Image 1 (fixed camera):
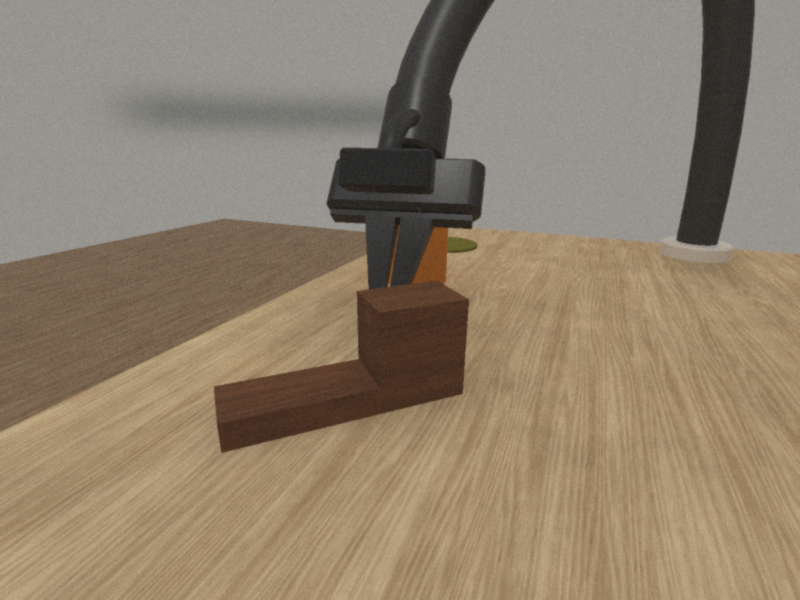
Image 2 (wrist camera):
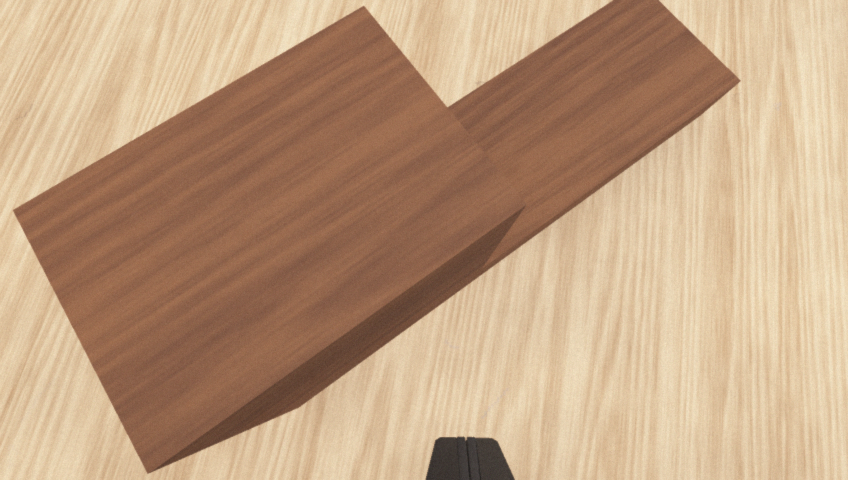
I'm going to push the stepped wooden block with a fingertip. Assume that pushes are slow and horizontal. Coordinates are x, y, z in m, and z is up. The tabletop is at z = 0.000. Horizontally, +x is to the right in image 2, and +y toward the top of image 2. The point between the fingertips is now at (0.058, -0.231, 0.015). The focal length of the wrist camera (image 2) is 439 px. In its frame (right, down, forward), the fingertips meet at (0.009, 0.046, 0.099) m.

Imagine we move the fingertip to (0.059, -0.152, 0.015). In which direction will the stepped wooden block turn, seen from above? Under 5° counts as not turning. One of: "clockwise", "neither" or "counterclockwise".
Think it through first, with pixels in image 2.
The push goes from (465, 445) to (460, 129).
In image 2, it goes mostly up.
The center of mass is at (409, 210). Projected to the push's height, it's at (410, 223).
The push's line passes right of the center of mass.
Pushing up, right of the center of mass, turns it counterclockwise.
Answer: counterclockwise
